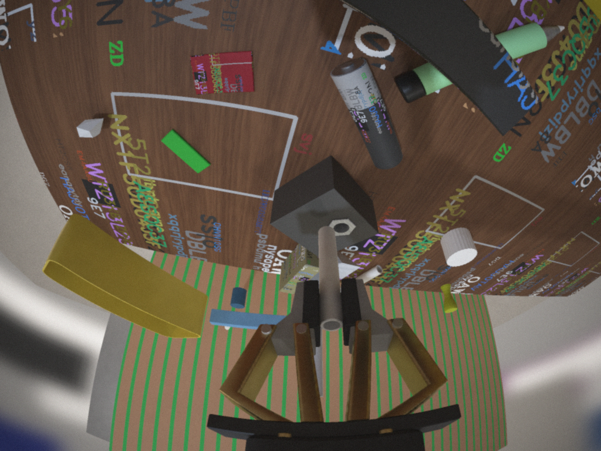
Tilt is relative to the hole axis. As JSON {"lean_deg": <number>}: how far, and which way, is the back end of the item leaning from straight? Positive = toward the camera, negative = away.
{"lean_deg": 16}
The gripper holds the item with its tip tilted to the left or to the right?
The tip is tilted to the left.
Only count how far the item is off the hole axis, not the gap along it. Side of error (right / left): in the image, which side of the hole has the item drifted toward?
Left
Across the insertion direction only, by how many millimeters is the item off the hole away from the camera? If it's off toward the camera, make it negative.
-8.5 mm
